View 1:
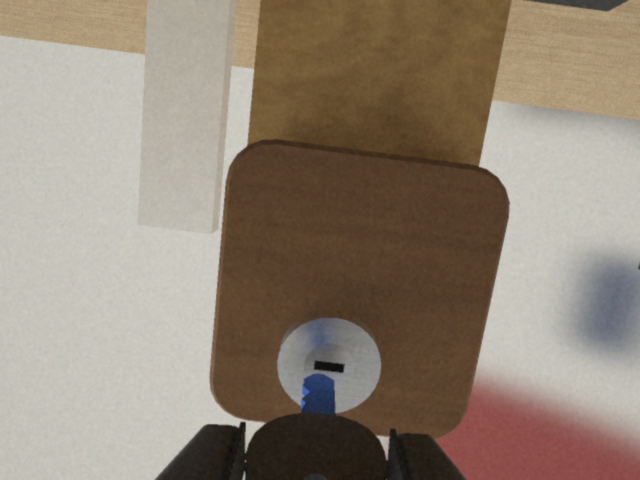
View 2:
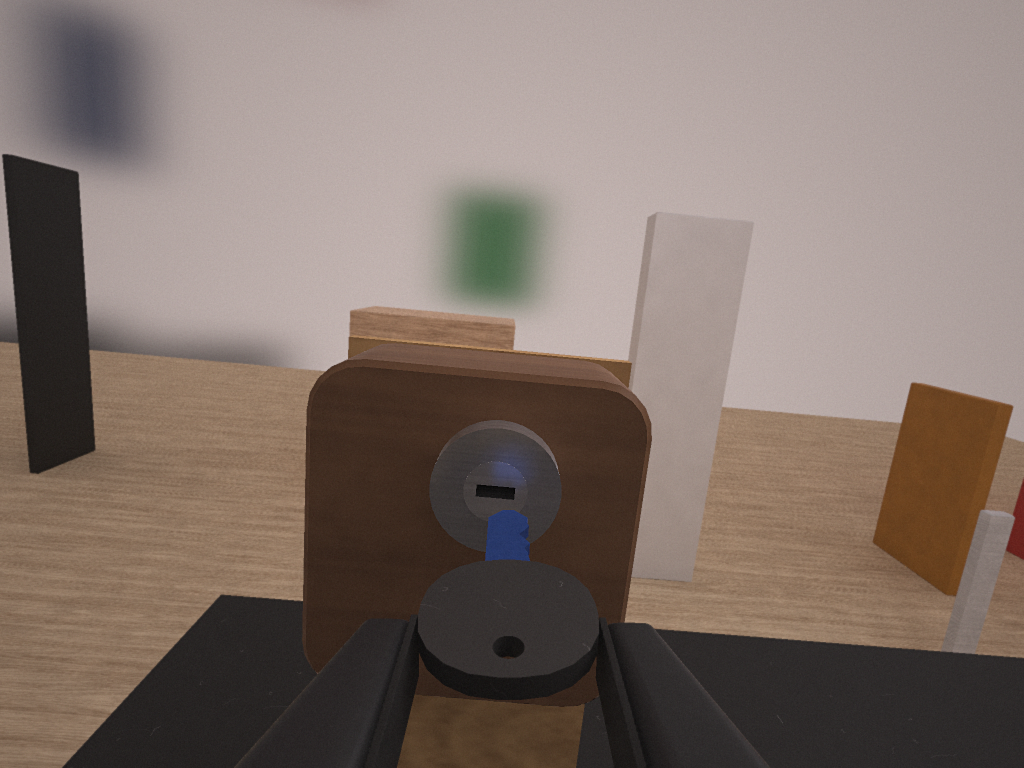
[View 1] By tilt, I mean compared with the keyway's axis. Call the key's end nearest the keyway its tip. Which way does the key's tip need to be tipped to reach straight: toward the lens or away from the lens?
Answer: Toward the lens, by 2.2°.

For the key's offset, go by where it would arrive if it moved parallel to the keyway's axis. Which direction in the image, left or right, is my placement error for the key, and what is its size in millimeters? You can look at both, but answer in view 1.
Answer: Left, 3 mm

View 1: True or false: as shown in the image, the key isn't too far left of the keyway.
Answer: False

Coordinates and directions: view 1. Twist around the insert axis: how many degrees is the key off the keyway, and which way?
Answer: 4.4°, counterclockwise

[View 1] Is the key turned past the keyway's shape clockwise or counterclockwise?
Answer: counterclockwise

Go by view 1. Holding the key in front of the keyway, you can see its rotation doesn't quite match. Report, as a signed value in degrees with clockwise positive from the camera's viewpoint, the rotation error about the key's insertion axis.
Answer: -4.4 degrees

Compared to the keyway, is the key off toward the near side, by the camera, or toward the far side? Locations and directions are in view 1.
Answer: Toward the near side, 1 mm.

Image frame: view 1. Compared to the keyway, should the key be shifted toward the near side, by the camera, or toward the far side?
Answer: Toward the far side, 1 mm.
